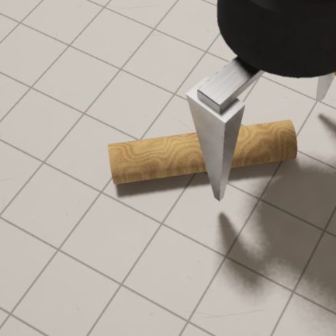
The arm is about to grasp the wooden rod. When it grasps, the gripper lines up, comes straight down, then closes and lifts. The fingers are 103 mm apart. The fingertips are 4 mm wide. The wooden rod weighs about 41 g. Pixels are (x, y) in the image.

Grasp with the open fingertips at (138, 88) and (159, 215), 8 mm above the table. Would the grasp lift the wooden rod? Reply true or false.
true
